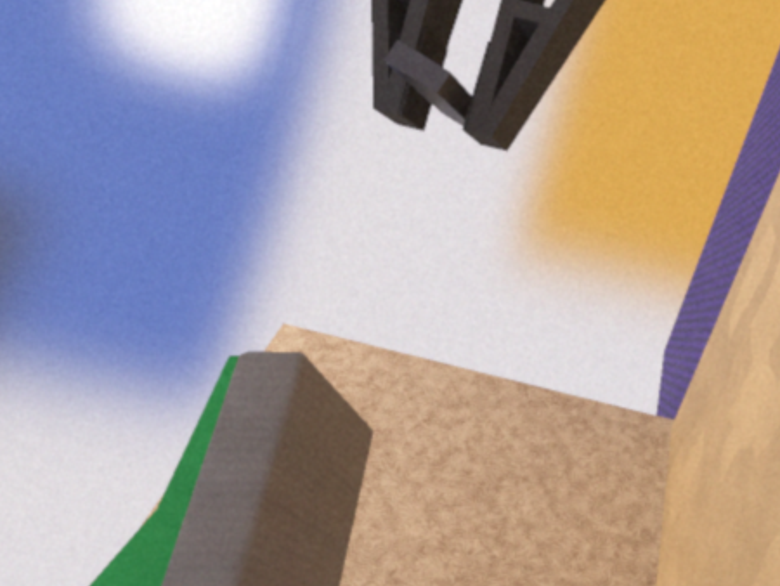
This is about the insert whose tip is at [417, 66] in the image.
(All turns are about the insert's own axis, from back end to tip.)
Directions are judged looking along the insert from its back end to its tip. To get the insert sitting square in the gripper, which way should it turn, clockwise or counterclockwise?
clockwise

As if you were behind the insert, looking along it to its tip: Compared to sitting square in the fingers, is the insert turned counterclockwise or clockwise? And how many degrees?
counterclockwise, 18 deg
